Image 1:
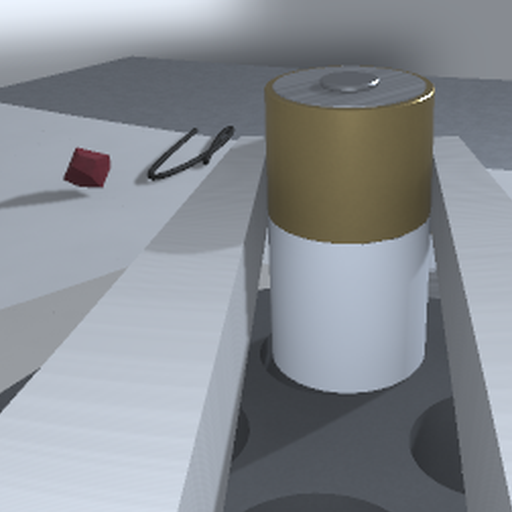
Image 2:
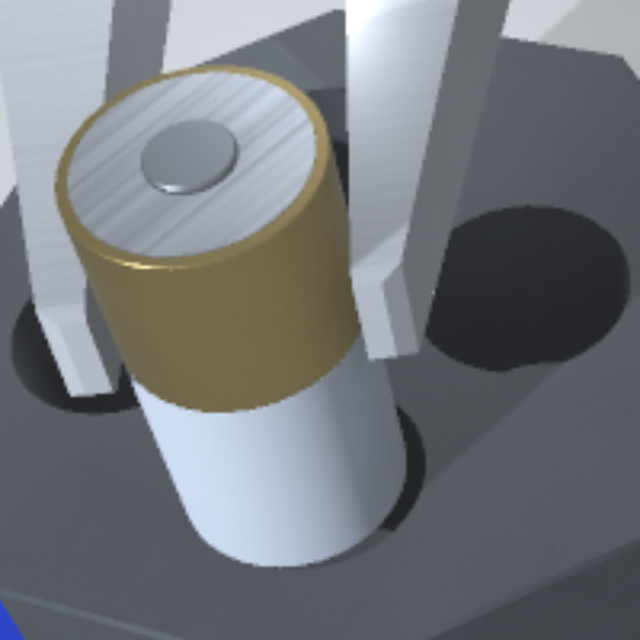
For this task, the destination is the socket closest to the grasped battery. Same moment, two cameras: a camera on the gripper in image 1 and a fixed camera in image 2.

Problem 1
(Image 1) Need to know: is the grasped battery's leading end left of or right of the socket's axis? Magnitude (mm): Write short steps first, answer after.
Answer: Tip at (348, 350), socket at (337, 351)
Gap along the axis ≈ 0.2 mm
Pushed straight in, it lands at (348, 351)
Its miss has a component of 11.4 px right
Scale that way ≈ 4.6 px/mm
Offset = 11.4 / 4.6 = 2.5 mm
=> 2.5 mm right

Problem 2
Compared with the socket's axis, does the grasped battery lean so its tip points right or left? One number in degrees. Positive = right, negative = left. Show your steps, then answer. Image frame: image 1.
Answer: Tip at (348, 350)
50 mm back along its center line: (349, 138)
If it were straight, that would be at (350, 138)
The difference has a component of 0.8 px left
At about 5.08 px/mm, that's 0.8 / 5.08 = 0.2 mm
Its rear end leans asin(0.2 / 50) = 0° that way
=> 0

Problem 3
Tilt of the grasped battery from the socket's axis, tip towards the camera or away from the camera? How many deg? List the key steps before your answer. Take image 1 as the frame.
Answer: Tip at (348, 350)
50 mm back along its center line: (349, 138)
If it were straight, that would be at (350, 138)
The difference has a component of 0.0 px towards the camera
At about 1.63 px/mm, that's 0.0 / 1.63 = 0.0 mm
Its rear end leans asin(0.0 / 50) = 0° that way
=> 0°
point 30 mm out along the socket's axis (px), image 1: (337, 230)
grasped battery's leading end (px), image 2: (294, 473)
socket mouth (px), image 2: (311, 472)
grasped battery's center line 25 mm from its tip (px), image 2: (257, 361)
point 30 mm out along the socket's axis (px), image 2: (267, 335)
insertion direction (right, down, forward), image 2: [0.13, 0.51, 0.85]
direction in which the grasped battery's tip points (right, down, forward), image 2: [0.12, 0.51, 0.85]
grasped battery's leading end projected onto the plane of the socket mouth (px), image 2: (294, 474)

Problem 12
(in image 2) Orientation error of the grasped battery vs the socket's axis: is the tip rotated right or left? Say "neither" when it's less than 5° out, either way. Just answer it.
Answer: neither
